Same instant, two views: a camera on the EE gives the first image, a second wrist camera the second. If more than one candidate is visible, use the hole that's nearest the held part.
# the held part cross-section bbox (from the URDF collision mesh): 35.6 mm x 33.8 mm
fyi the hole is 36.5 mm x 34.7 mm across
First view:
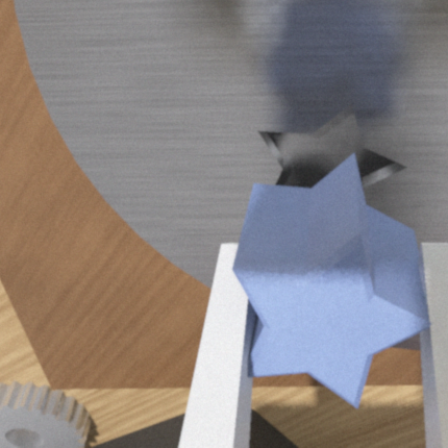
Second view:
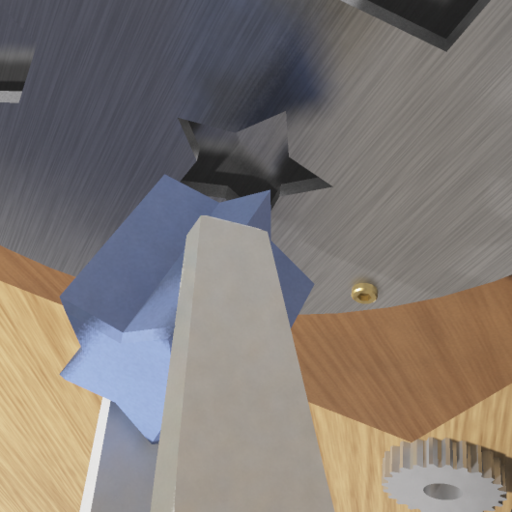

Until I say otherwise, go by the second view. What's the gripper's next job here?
Tilt the held part's rear end 16 degrees right and 5 degrees away from the camera, pivoting on its leading end. Then slide it straight in.
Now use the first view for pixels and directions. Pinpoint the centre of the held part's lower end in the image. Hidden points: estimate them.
(326, 227)
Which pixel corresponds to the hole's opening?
(327, 168)
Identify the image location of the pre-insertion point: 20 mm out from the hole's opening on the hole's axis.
(326, 226)
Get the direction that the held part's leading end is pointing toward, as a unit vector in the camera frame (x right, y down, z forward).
[0.00, -0.41, 0.91]
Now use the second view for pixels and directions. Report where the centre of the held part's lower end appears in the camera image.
(229, 241)
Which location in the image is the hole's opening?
(244, 169)
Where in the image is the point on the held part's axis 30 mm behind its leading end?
(156, 346)
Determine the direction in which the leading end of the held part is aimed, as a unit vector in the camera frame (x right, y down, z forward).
[0.46, -0.59, 0.67]
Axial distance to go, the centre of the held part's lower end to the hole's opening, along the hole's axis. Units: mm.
20.5 mm
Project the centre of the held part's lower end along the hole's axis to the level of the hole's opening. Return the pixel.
(244, 169)
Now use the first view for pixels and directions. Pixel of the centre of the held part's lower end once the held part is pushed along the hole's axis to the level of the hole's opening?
(327, 168)
